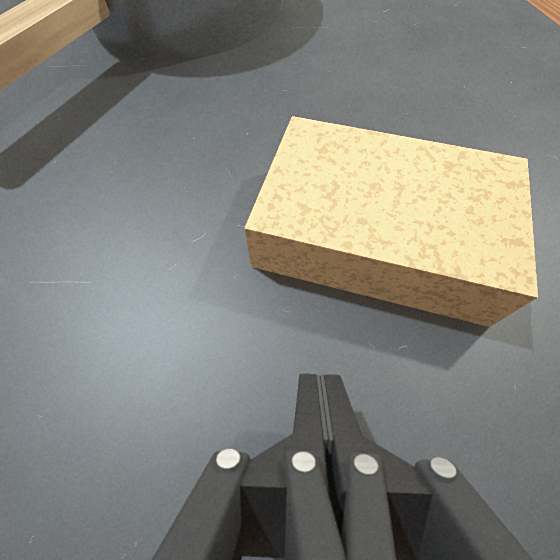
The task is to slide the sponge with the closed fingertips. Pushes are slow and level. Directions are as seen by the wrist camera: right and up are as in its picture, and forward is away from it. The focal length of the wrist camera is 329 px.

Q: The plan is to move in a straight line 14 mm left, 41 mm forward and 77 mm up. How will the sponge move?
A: It slides, and turns clockwise by about 30° (seen from above).

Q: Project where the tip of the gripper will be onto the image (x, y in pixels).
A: (275, 189)

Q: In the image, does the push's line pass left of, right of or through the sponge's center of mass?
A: Left of it
